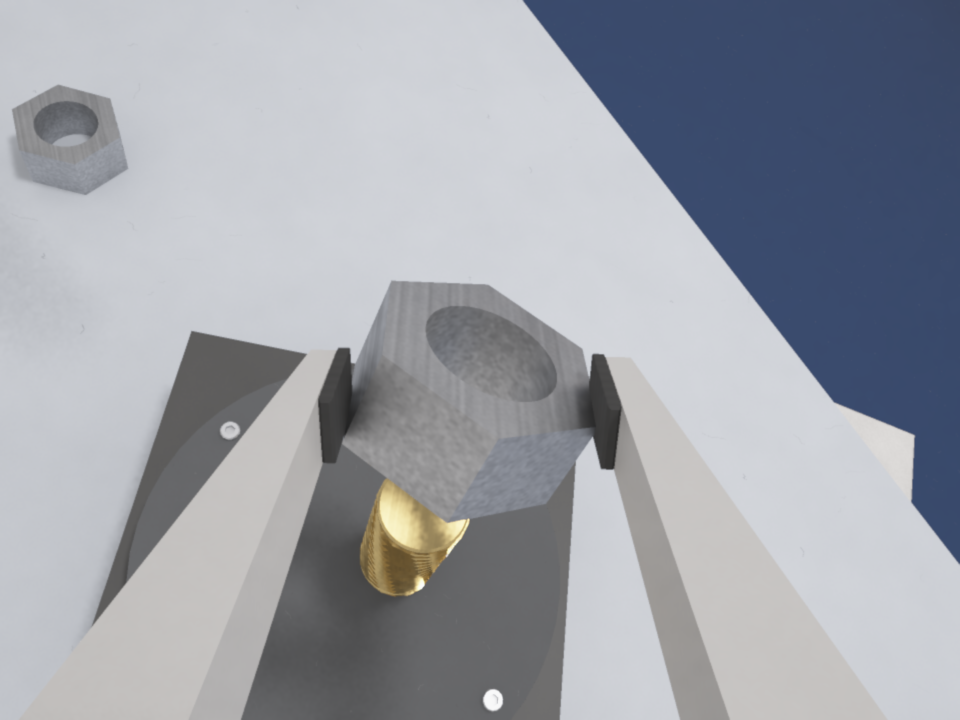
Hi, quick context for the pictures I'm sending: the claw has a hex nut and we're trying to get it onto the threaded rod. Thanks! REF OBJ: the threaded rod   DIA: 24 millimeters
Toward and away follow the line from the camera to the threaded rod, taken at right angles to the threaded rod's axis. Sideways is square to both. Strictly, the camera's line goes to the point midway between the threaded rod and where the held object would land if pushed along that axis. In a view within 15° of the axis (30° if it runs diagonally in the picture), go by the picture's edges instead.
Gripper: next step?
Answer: Tilt the hex nut's top 2° left and 28° to the near side, pivoting on its leading end. Shift the hex nut 2.4 mm right and 3.1 mm to the far side. Then slide it straight on.
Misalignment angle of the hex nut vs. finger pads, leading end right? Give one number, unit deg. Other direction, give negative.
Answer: -22
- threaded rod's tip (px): (424, 505)
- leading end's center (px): (447, 433)
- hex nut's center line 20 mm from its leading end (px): (491, 353)
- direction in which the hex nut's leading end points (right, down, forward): [-0.40, 0.74, 0.54]
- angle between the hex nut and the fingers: 81°
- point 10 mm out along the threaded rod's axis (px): (430, 493)
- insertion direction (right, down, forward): [-0.21, 0.44, 0.87]
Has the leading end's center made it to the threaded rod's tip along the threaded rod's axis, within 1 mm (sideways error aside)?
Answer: no
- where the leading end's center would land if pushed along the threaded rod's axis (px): (410, 512)
